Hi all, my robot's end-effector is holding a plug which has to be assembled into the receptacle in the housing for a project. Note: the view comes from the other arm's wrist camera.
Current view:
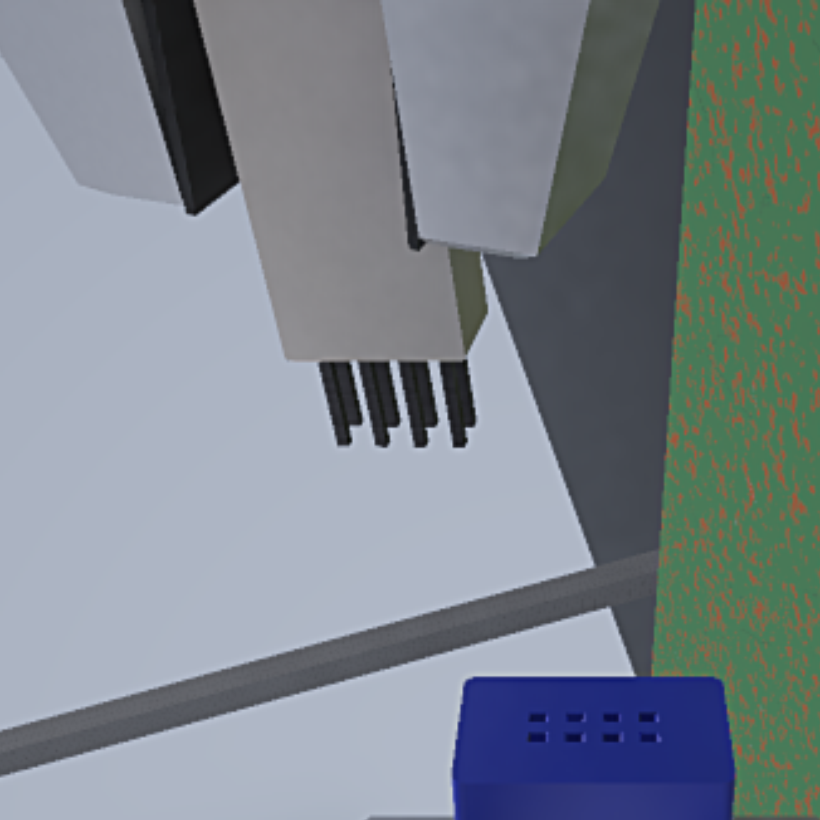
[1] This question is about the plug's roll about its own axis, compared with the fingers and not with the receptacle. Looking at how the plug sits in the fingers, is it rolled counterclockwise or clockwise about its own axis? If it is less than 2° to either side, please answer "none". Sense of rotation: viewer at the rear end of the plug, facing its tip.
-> Counterclockwise

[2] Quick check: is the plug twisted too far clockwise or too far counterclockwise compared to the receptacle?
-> clockwise

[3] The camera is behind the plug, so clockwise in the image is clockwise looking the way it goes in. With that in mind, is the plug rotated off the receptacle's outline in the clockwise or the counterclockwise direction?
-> It's rotated off in the clockwise direction.

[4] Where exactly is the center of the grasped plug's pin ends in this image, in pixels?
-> (407, 434)

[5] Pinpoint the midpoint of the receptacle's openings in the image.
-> (593, 726)

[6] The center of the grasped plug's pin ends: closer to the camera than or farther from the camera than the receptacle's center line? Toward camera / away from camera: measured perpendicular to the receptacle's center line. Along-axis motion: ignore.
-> Farther

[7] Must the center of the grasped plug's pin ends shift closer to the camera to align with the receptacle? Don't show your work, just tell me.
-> Yes

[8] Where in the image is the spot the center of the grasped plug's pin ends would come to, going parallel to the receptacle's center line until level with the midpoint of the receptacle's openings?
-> (428, 682)

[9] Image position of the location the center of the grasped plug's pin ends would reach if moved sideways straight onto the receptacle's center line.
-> (593, 471)

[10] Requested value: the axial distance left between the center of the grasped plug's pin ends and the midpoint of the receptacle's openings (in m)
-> 0.018

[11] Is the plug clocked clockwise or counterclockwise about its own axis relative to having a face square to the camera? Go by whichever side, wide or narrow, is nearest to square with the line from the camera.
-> Clockwise

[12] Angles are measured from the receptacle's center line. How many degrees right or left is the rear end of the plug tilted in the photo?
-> 5° left.

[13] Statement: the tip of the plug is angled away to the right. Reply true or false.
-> true

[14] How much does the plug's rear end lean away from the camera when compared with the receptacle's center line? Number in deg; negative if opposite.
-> -7

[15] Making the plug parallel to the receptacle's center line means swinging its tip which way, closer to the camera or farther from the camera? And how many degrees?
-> 7° closer

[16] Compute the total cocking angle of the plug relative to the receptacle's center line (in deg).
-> 9
